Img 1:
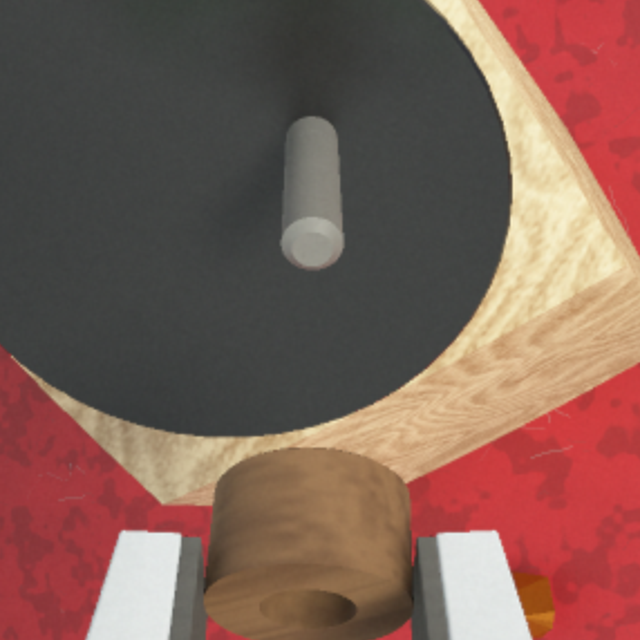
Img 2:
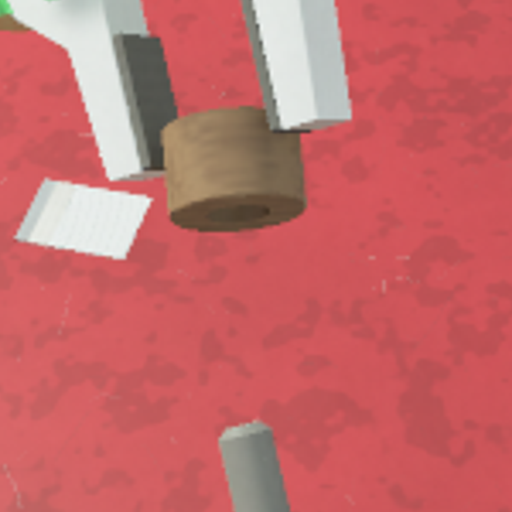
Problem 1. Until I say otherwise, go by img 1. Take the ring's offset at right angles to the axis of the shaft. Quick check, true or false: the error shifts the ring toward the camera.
False
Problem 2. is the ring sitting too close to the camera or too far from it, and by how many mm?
too far from the camera, 12.8 mm
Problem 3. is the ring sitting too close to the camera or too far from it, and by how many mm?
too far from the camera, 12.8 mm
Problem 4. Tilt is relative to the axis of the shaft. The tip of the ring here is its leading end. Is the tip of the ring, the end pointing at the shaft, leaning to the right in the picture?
Yes
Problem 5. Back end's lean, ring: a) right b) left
b
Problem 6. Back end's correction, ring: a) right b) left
a
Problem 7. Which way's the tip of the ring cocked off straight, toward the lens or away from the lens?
Toward
